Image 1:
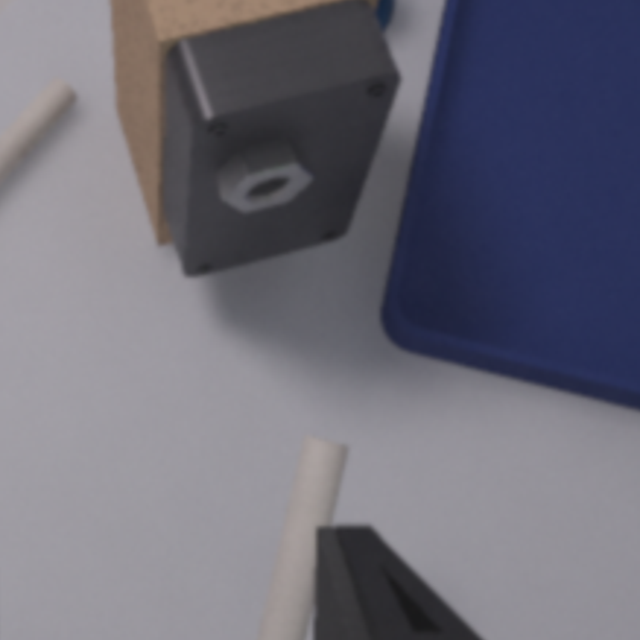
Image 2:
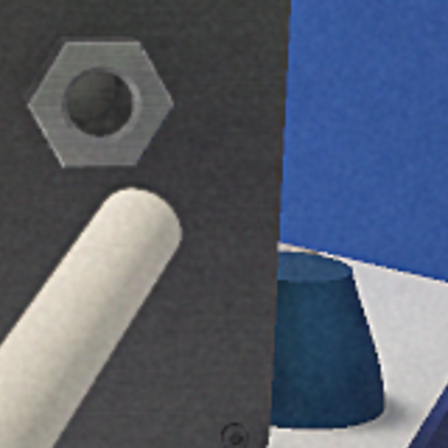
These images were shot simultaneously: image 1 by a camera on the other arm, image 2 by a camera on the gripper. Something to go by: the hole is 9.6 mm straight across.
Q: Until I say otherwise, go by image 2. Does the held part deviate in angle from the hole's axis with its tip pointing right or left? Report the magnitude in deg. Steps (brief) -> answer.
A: Tip at (140, 226)
30 mm back along its center line: (40, 373)
If it were straight, that would be at (202, 304)
The difference has a component of 149.2 px left
At about 10.3 px/mm, that's 149.2 / 10.3 = 14.5 mm
Its back end leans asin(14.5 / 30) = 29° that way, so its tip points right
=> Right, 29 degrees

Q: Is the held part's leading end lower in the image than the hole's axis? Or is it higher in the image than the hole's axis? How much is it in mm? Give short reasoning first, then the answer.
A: Tip at (140, 226), hole at (101, 105)
Gap along the axis ≈ 55.3 mm
Pushed straight in, it lands at (64, 132)
Its miss has a component of 26.9 px down in the image
Scale that way ≈ 6.78 px/mm
Offset = 26.9 / 6.78 = 4.0 mm
=> Lower, 4.0 mm

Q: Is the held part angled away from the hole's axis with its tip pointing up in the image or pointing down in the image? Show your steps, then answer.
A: Tip at (140, 226)
30 mm back along its center line: (40, 373)
If it were straight, that would be at (202, 304)
The difference has a component of 85.8 px down in the image
At about 9.91 px/mm, that's 85.8 / 9.91 = 8.7 mm
Its back end leans asin(8.7 / 30) = 17° that way, so its tip points up in the image
=> Up

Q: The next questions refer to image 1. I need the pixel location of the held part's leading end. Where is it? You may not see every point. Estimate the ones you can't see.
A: (326, 440)

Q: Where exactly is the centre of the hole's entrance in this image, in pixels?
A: (269, 189)

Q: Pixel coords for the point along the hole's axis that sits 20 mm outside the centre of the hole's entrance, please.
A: (298, 271)

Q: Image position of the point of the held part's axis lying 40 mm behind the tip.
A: (281, 638)

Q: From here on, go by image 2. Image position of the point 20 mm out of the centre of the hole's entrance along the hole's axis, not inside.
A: (128, 131)

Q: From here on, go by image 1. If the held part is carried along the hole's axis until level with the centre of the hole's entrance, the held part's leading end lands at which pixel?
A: (245, 203)

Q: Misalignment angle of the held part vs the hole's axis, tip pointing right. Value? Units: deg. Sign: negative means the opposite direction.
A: +32

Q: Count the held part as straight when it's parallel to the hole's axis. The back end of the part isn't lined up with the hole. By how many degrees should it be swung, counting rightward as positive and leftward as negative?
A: +32°
